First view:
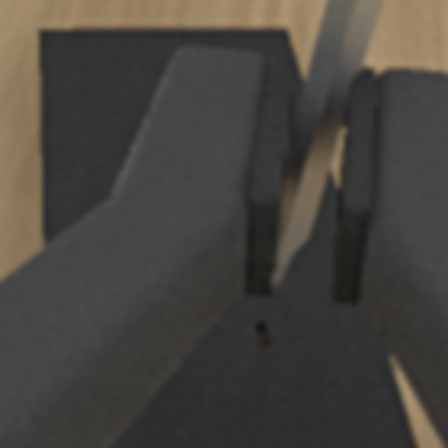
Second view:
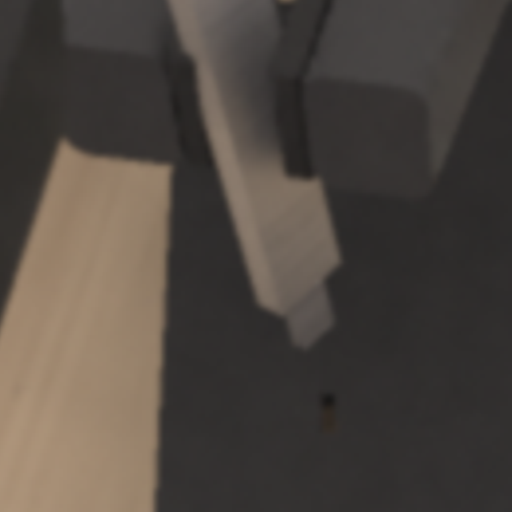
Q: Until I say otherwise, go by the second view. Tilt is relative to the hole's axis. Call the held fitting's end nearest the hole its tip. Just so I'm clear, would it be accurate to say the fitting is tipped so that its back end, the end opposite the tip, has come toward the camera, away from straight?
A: No

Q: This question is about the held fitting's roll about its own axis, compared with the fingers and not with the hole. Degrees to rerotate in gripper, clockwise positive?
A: -28.1°

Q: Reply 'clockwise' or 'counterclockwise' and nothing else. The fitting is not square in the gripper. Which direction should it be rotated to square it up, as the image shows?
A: counterclockwise

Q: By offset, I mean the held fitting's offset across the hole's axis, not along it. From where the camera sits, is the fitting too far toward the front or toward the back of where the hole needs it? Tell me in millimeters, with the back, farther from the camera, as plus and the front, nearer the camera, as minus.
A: +1.3 mm

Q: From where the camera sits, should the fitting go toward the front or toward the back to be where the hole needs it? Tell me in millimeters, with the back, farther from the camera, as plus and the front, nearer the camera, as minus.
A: -1.3 mm

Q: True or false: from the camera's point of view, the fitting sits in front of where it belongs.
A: False

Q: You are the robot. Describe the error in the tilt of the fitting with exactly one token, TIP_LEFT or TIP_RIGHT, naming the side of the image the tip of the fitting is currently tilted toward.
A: TIP_RIGHT

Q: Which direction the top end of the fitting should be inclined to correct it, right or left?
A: It should be inclined to the right.

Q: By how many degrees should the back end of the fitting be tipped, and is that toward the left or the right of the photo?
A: 3.2°, toward the right.

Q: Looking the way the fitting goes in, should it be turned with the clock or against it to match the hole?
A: Against it
